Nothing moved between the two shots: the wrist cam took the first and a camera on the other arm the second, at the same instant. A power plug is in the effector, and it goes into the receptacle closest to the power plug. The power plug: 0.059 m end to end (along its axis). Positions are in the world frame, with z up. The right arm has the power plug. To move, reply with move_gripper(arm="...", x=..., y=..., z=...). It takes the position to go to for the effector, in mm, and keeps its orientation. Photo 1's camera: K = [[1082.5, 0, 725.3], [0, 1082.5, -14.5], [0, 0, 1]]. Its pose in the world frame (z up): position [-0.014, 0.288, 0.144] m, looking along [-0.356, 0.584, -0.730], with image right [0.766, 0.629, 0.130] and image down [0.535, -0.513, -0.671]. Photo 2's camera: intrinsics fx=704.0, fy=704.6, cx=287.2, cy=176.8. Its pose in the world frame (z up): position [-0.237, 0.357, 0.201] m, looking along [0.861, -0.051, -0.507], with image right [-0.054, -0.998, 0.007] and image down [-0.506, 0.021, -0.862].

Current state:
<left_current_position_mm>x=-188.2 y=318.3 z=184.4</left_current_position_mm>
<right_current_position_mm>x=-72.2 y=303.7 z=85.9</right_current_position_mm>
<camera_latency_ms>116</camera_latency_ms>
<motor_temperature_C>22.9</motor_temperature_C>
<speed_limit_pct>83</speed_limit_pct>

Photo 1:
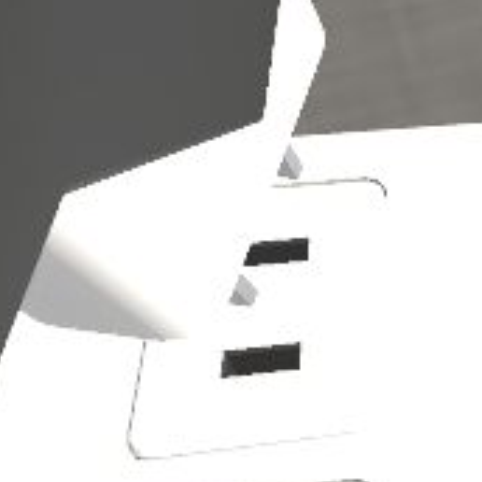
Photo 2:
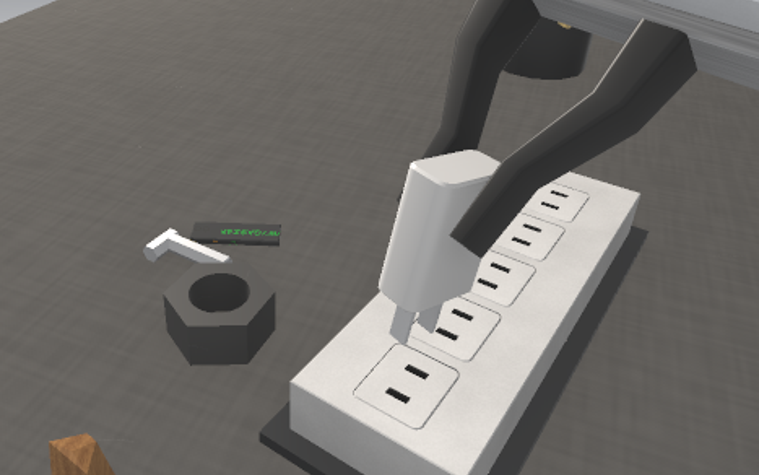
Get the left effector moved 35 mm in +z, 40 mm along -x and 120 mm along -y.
move_gripper(arm="left", x=-228.2, y=198.3, z=219.4)
